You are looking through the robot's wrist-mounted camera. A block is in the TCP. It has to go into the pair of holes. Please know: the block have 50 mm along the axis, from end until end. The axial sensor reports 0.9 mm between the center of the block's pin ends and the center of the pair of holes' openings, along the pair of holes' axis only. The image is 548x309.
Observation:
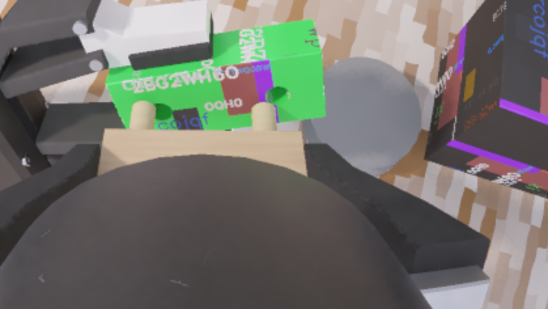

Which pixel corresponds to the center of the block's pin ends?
(203, 107)
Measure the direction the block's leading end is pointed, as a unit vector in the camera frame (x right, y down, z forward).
[0.03, -0.76, 0.65]
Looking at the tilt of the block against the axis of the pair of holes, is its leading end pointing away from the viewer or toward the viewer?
toward
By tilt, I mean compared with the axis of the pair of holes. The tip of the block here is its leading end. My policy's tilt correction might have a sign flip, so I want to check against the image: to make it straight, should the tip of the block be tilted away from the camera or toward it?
The tip should be tilted away from the camera.
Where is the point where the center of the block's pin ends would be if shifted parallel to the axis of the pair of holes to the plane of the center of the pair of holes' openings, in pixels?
(203, 106)
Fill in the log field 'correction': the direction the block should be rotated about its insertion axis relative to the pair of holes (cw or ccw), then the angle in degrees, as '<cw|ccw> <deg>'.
ccw 12
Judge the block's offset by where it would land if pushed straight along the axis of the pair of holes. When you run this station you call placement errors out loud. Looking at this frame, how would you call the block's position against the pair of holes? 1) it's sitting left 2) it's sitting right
1
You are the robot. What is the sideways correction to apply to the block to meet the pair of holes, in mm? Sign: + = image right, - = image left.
+4.8 mm
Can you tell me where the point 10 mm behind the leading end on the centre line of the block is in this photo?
(203, 132)
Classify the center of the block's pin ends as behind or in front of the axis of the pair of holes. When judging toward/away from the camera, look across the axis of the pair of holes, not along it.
behind
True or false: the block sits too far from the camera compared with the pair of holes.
True
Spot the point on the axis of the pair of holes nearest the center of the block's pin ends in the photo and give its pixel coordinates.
(218, 106)
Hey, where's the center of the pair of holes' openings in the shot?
(218, 104)
